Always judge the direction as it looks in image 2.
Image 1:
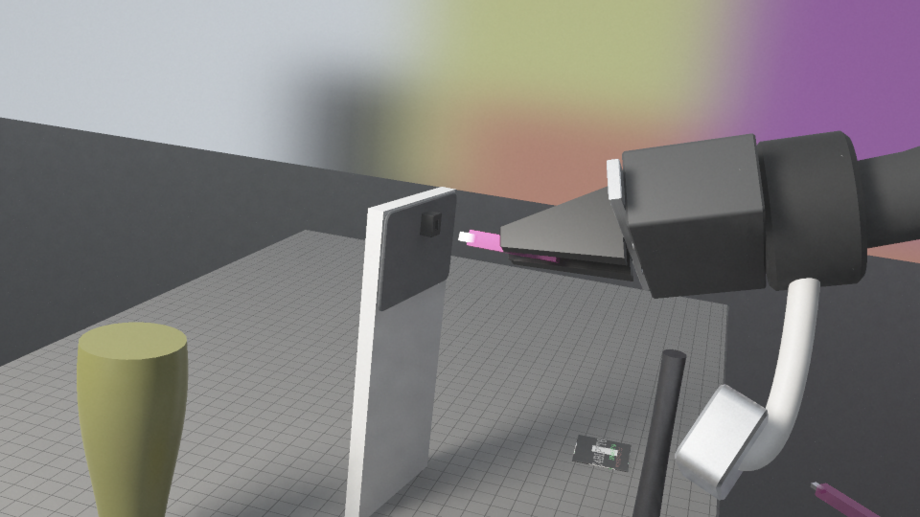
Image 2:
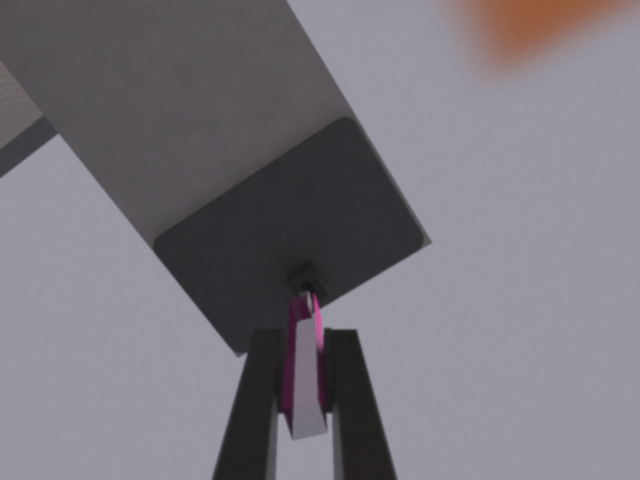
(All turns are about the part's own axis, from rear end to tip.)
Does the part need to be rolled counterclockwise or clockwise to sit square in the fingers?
clockwise
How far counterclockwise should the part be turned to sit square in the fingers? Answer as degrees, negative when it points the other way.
-15.0
